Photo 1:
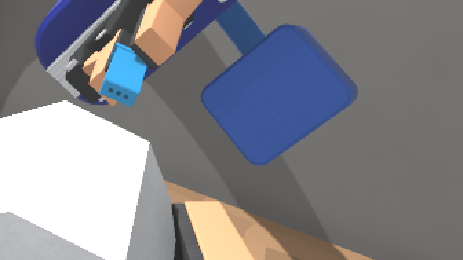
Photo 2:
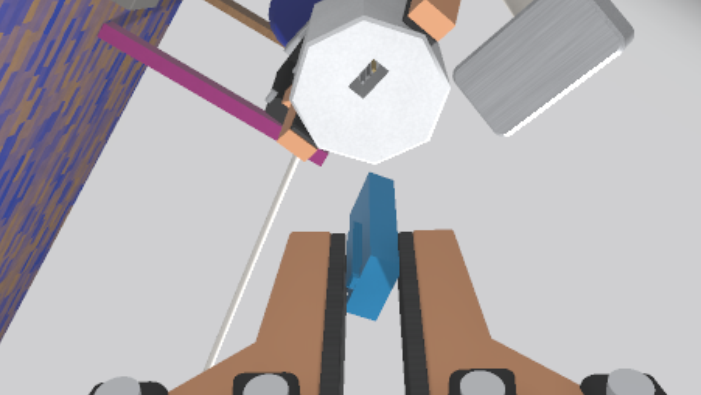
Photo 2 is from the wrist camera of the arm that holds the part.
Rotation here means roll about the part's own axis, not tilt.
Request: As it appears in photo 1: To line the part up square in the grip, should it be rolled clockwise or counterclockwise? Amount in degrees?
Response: clockwise, 22°

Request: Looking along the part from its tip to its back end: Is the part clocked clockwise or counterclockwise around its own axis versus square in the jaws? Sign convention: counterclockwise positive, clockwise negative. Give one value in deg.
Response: 22

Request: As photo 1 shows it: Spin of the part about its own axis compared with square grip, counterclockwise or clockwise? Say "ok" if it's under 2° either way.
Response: counterclockwise

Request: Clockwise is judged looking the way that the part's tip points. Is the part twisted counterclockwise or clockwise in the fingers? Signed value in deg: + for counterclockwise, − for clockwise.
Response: -22
